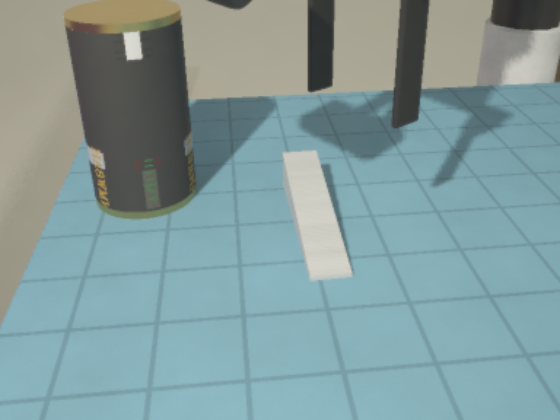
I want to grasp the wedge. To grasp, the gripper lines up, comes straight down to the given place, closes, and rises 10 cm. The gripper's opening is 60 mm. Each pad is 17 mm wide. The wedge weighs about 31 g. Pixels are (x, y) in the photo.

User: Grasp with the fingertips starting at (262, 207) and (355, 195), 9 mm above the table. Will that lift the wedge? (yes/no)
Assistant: yes
